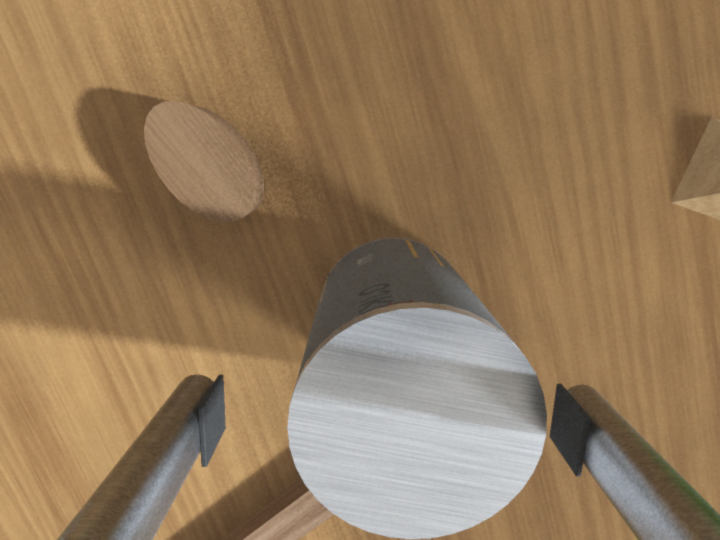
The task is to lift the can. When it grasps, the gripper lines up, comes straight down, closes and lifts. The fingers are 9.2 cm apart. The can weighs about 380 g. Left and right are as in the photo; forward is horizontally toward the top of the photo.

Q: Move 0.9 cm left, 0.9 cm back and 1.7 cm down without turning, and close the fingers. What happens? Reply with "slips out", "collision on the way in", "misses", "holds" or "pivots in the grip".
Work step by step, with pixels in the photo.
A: Open fingertips: (214, 400) and (502, 407)
Their height above the table: 9.4 cm
Way in: a finger hits the can at (521, 418).
Answer: collision on the way in

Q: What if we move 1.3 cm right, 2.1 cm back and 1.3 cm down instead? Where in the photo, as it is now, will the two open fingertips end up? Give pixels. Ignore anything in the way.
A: (280, 441) and (570, 448)

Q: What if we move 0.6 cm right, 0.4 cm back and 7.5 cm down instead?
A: (286, 323) and (496, 328)

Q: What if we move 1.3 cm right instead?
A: (271, 401) and (599, 410)

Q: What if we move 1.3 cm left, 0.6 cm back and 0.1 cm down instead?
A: (181, 419) and (504, 427)

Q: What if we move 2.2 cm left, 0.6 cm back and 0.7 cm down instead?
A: (158, 408) and (467, 416)

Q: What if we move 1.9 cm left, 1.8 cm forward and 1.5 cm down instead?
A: (172, 323) and (477, 331)

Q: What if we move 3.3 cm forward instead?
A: (216, 287) and (564, 297)

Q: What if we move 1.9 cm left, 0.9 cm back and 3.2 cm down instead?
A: (196, 378) and (458, 385)
